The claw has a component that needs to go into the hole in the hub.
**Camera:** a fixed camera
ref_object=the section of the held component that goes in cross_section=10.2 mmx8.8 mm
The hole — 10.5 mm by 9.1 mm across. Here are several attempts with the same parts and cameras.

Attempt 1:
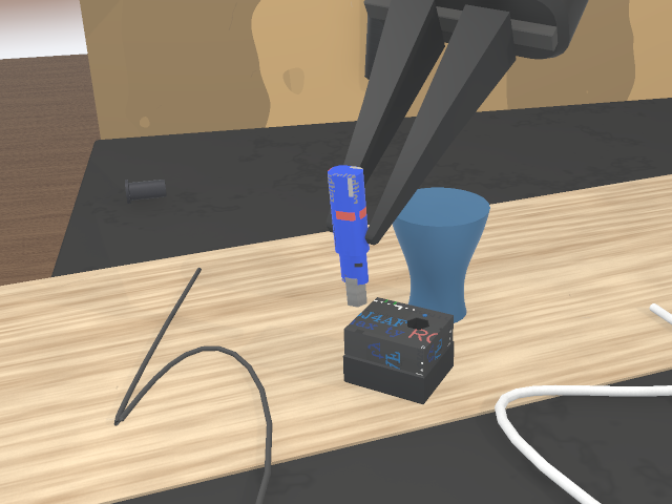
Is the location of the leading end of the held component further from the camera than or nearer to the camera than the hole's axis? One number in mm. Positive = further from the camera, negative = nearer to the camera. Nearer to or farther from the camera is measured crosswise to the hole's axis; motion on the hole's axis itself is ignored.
14
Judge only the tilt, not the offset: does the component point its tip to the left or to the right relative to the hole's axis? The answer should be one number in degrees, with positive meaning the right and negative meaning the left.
3
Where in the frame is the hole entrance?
(418, 323)
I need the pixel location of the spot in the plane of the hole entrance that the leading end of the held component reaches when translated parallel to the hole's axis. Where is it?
(357, 307)
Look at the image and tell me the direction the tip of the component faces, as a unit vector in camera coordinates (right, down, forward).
[0.09, 0.88, 0.46]

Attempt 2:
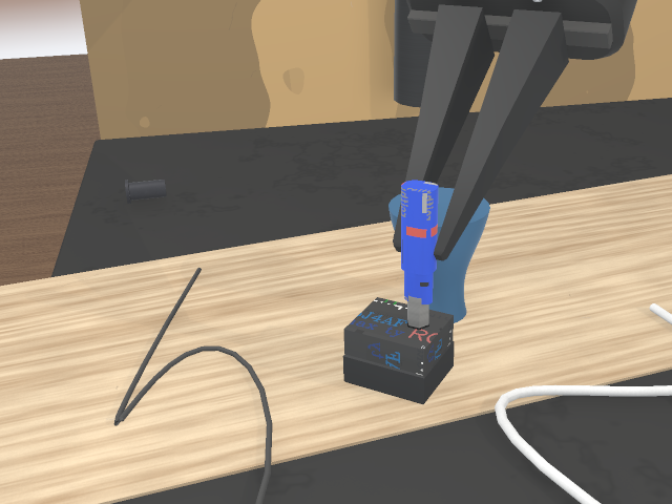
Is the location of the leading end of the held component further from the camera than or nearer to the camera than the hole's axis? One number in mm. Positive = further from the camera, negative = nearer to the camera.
0
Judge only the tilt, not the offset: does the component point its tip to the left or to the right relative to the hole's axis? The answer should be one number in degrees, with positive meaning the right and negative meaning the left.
0
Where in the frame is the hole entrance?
(418, 323)
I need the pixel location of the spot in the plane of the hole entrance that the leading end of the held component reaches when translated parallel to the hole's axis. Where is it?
(418, 323)
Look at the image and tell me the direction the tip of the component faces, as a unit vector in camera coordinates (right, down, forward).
[0.03, 0.90, 0.43]

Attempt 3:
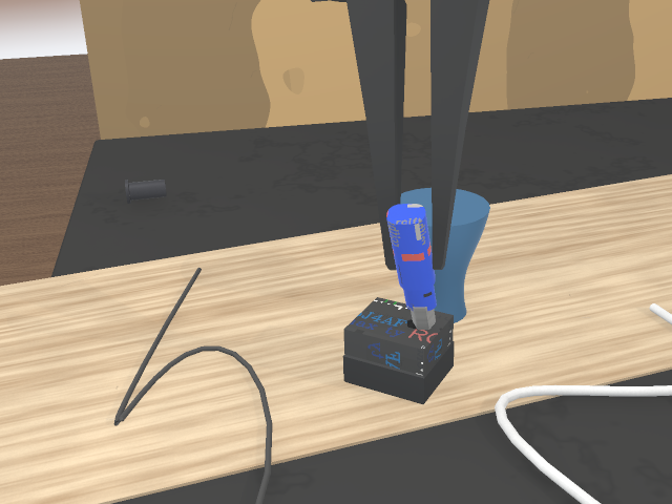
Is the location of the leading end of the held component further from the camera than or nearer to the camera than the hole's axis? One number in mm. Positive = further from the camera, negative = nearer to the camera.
-2
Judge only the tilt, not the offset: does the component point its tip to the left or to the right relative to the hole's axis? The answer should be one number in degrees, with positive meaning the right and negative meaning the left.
7
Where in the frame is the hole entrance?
(418, 323)
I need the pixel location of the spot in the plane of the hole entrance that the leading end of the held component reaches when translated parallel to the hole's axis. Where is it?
(424, 326)
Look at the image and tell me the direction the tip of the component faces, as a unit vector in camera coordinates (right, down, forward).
[0.18, 0.71, 0.68]
